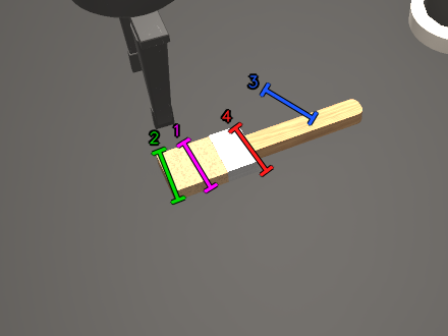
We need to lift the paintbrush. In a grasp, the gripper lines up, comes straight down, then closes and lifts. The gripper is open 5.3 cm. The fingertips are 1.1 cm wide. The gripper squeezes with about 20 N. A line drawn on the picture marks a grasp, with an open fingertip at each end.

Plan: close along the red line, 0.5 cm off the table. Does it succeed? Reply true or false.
true
